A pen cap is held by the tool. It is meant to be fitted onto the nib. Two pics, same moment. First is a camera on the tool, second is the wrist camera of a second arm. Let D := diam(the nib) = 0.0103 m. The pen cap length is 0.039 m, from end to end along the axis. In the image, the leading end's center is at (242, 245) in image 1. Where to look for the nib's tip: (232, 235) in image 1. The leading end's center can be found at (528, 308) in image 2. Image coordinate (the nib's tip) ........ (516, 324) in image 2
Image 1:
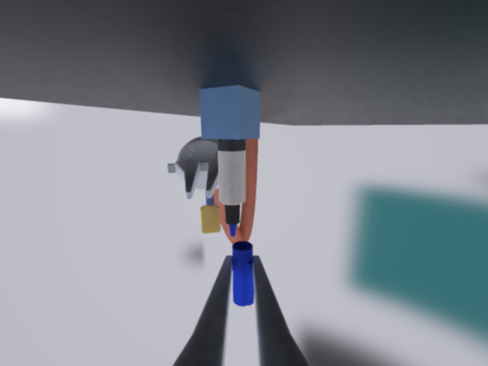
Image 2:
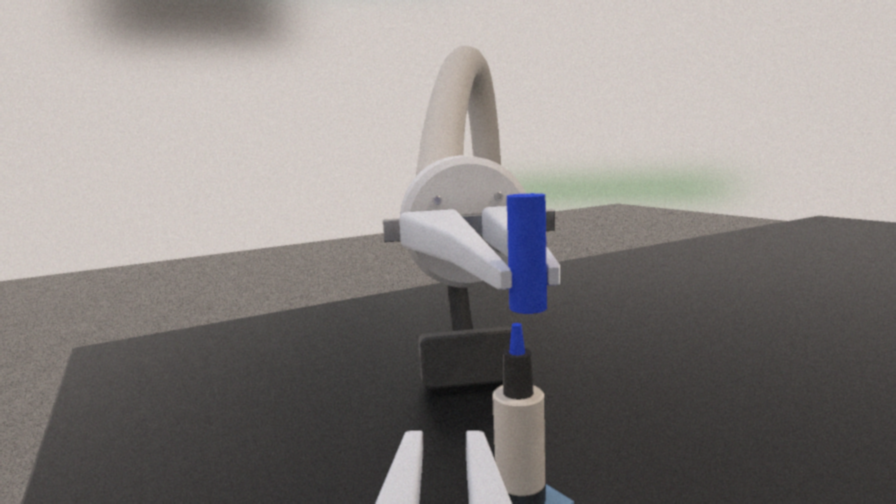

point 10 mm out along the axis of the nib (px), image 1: (232, 249)
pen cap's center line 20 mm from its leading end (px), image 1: (242, 273)
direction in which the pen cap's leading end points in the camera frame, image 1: [0.00, -0.98, -0.22]
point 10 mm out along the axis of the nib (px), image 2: (515, 295)
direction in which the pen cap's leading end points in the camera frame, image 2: [0.05, 0.98, 0.19]
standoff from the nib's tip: 2.0 mm
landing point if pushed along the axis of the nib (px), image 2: (528, 314)
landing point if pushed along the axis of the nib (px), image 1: (242, 242)
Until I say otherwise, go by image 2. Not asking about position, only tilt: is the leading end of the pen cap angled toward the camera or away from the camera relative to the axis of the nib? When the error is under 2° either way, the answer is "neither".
neither
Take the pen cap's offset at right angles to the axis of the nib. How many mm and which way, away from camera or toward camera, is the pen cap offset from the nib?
11.0 mm away from the camera.
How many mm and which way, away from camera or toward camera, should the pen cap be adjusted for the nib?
11.0 mm toward the camera.
